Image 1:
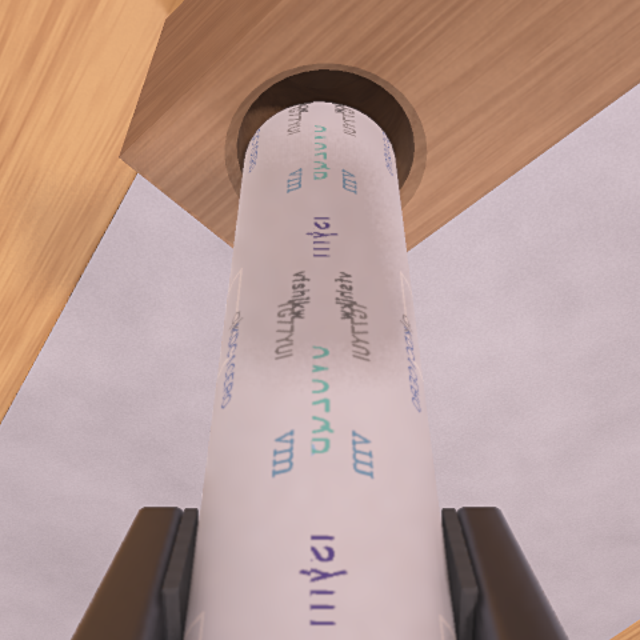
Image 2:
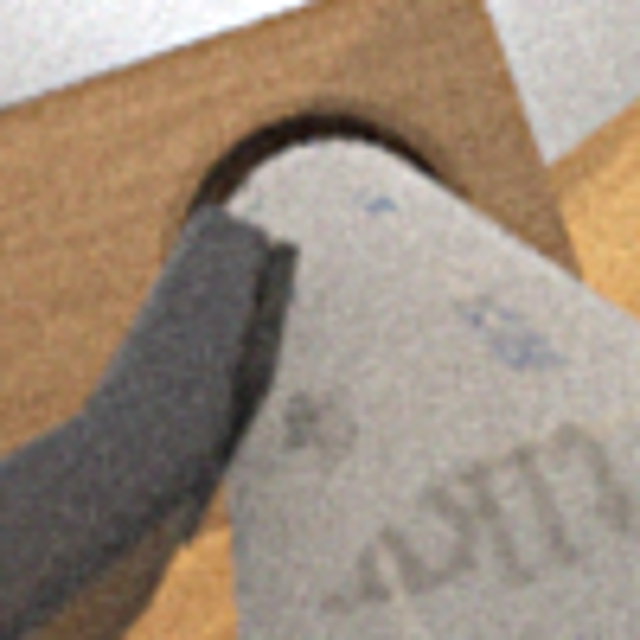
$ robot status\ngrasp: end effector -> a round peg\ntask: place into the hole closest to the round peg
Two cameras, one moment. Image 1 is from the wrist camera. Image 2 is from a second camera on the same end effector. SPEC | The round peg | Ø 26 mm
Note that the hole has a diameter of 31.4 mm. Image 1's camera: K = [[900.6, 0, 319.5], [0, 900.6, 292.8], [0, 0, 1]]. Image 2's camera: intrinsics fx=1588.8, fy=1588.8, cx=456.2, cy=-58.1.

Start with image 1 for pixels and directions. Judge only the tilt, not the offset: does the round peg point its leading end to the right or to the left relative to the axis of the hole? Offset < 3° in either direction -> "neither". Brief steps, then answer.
Leading end at (319, 165)
50 mm back along its center line: (319, 364)
If it were straight, that would be at (319, 364)
The difference has a component of 0.1 px to the right
At about 7.71 px/mm, that's 0.1 / 7.71 = 0.0 mm
Its tail end leans asin(0.0 / 50) = 0° that way
Final answer: neither
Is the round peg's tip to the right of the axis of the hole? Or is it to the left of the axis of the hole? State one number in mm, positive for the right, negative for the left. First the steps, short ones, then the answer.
Leading end at (319, 165), hole at (325, 158)
Gap along the axis ≈ 2.2 mm
Pushed straight in, it lands at (320, 158)
Its miss has a component of 5.8 px to the left
Scale that way ≈ 5.72 px/mm
Offset = 5.8 / 5.72 = 1.0 mm
Final answer: -1.0
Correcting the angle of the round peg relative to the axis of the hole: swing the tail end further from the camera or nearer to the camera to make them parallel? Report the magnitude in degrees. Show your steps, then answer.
Leading end at (319, 165)
50 mm back along its center line: (319, 364)
If it were straight, that would be at (319, 364)
The difference has a component of 0.1 px nearer to the camera
At about 5.61 px/mm, that's 0.1 / 5.61 = 0.0 mm
Its tail end leans asin(0.0 / 50) = 0° that way
Final answer: 0°
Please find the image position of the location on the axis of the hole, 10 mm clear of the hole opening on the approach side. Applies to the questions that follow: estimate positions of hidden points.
(326, 188)
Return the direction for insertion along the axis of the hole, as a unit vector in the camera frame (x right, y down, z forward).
[0.00, -0.63, 0.78]
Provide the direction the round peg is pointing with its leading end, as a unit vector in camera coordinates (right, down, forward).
[0.00, -0.63, 0.78]
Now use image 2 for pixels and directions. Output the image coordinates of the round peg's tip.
(332, 260)
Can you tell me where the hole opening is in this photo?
(322, 254)
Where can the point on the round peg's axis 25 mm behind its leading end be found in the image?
(355, 299)
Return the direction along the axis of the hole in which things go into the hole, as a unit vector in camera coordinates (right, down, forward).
[-0.16, 0.05, 0.99]
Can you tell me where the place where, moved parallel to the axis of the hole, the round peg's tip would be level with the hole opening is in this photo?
(330, 257)
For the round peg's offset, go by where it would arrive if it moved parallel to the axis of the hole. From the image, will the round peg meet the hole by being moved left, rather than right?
Yes
